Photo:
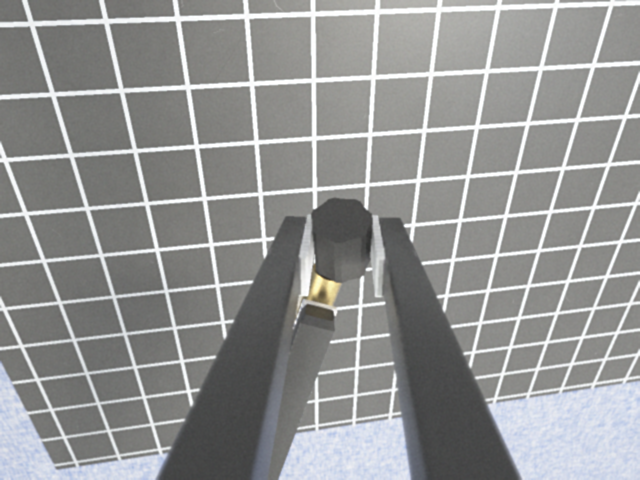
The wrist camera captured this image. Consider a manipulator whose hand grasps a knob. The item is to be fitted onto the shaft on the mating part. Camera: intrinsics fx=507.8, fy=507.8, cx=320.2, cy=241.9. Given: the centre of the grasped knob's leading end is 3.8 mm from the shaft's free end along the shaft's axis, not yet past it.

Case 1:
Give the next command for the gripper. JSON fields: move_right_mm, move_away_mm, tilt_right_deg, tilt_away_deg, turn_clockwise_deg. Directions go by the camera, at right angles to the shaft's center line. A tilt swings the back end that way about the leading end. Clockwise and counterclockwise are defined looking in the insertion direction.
{"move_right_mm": -2.1, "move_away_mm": -0.5, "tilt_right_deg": 14, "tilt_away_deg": 21, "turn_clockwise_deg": 0}
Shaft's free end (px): [329, 270]
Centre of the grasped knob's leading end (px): [342, 260]
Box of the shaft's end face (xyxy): [313, 260, 344, 281]
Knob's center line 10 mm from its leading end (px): [341, 234]
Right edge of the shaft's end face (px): [344, 276]
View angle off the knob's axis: 38°
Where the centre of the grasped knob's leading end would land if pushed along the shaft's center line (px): [337, 272]
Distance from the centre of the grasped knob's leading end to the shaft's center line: 2 mm
